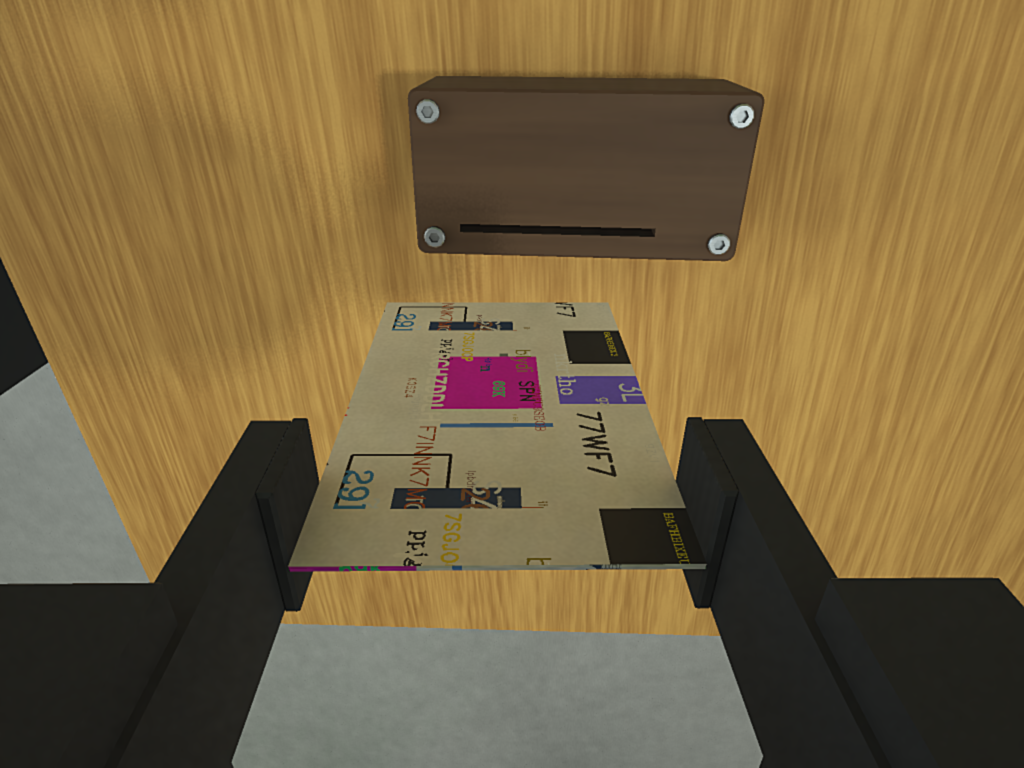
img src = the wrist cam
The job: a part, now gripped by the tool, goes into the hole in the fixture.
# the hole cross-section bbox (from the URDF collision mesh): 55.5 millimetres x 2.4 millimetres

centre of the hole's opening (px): (556, 230)
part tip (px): (497, 303)
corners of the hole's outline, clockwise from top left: (459, 223), (655, 228), (654, 237), (460, 232)
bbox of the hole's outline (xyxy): [459, 223, 655, 237]
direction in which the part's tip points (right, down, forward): [-0.01, -0.51, 0.86]
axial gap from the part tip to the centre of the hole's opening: 35 mm
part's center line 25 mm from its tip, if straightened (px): (488, 350)
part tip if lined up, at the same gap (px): (556, 274)
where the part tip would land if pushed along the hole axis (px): (507, 256)

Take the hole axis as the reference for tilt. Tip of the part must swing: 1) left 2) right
2

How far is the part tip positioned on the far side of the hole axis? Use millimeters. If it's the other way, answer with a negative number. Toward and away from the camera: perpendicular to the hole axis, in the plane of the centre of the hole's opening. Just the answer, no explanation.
9
